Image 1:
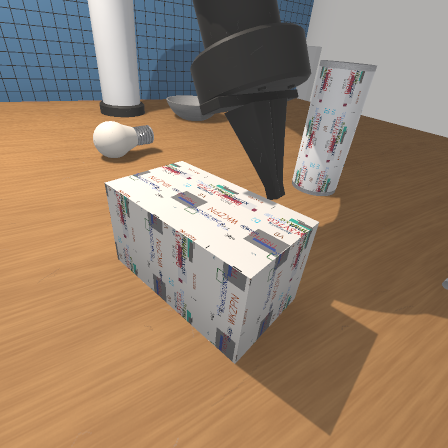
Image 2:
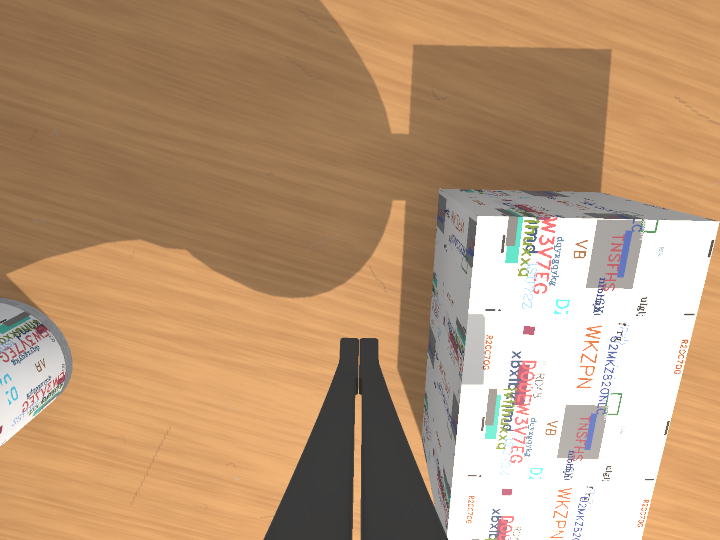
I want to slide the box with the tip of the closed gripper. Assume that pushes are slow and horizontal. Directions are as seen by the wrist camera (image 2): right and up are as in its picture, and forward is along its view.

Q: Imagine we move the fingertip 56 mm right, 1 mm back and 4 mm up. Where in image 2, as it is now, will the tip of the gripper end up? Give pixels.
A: (539, 334)

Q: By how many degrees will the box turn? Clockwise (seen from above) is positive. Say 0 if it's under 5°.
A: 13

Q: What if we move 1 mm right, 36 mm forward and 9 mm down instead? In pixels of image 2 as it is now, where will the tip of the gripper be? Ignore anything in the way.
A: (361, 353)

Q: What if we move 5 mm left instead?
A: (343, 346)

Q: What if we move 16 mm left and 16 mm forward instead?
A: (312, 338)
